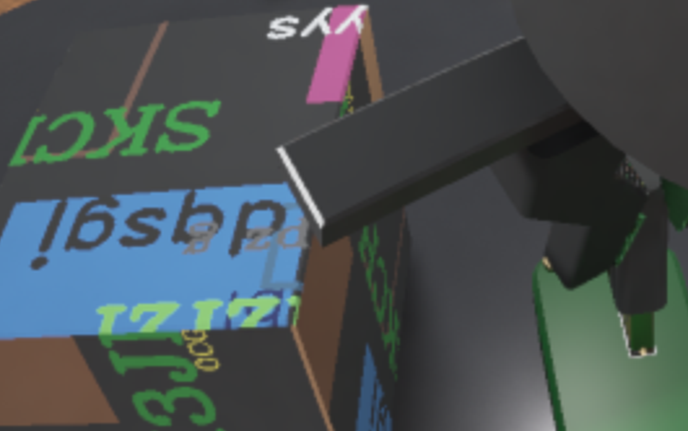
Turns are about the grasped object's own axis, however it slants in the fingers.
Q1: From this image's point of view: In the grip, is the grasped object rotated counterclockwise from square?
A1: No
